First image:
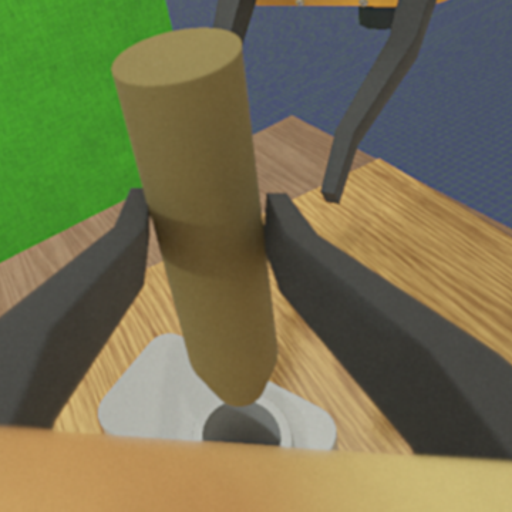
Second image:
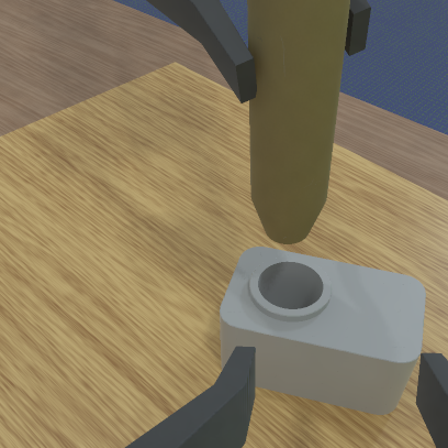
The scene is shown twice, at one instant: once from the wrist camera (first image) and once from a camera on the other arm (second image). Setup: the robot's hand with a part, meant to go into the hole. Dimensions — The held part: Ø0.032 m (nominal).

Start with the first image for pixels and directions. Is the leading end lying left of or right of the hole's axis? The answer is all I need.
right
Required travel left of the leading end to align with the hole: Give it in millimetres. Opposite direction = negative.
4.9
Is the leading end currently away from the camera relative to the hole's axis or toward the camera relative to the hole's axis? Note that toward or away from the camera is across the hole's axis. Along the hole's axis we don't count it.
toward
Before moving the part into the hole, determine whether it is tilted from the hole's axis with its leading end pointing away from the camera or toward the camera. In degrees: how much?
0 degrees
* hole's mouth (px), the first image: [240, 436]
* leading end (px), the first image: [238, 382]
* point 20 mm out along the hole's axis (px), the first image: [232, 409]
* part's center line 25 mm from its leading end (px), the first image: [230, 340]
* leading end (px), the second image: [287, 229]
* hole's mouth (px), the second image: [290, 284]
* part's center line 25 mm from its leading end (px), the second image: [289, 182]
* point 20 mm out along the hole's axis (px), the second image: [294, 255]
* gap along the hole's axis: 37.3 mm
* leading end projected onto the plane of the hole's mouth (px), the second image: [281, 286]
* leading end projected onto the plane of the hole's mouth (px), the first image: [252, 435]
